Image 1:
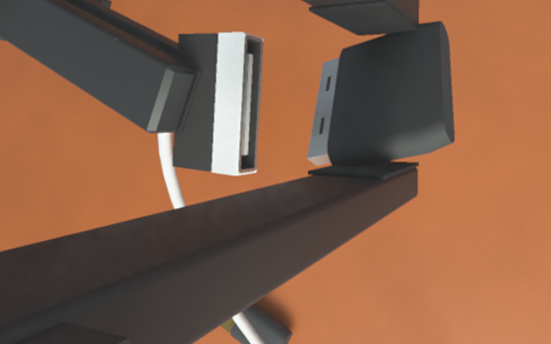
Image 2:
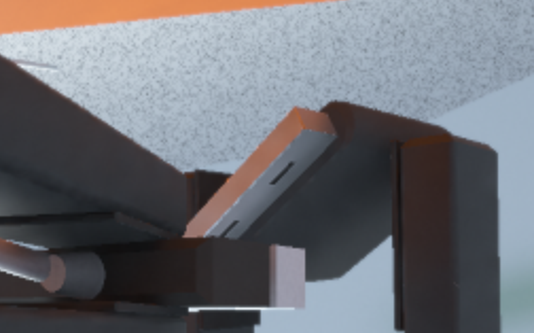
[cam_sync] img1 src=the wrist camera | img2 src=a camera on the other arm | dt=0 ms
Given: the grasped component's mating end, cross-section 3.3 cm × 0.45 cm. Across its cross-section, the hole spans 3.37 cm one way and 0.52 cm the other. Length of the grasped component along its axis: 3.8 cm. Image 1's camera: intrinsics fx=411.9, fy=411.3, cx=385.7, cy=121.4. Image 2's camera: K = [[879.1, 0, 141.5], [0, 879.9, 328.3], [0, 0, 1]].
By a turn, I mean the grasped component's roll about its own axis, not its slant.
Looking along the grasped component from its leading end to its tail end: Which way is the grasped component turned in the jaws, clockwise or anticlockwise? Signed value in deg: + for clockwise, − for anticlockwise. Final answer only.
-31

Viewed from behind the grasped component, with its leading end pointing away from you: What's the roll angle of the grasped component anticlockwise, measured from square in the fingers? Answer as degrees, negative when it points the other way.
-31
